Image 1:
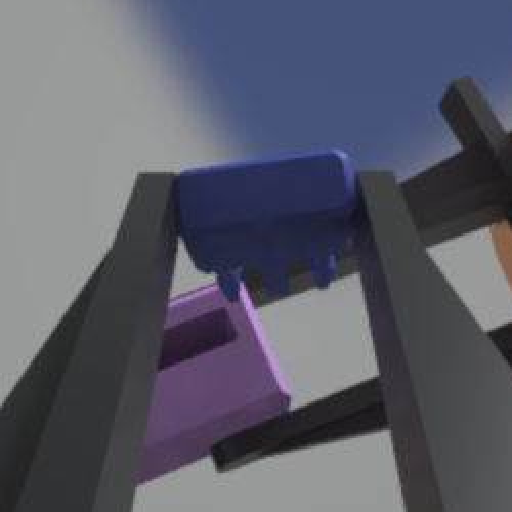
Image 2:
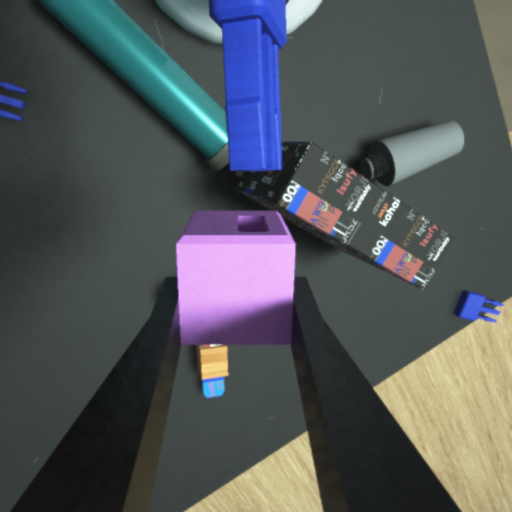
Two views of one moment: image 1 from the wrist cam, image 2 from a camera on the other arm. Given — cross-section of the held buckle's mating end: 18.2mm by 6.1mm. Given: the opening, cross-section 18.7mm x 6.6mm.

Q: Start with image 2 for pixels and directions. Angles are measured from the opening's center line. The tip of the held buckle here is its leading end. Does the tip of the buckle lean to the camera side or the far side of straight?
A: It leans to the camera side, by 6°.
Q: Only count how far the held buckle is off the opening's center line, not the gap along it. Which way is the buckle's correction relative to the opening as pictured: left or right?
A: Left
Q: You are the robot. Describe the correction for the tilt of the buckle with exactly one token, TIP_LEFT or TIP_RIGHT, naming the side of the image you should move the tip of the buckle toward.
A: TIP_LEFT
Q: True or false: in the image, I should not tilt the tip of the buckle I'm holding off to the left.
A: False
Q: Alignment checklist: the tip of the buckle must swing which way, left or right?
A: left
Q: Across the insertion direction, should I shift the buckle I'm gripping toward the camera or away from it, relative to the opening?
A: I should shift it away from the camera.
